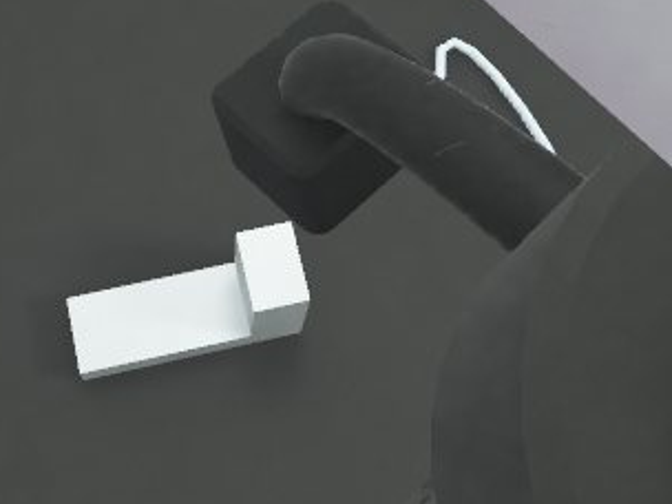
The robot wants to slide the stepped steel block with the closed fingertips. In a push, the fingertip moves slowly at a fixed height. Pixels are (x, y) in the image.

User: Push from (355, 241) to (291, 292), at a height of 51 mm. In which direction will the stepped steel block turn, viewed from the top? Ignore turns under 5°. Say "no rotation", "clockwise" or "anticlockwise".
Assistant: clockwise

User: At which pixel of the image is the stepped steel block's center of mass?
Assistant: (218, 301)

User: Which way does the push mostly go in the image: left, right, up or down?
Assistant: left
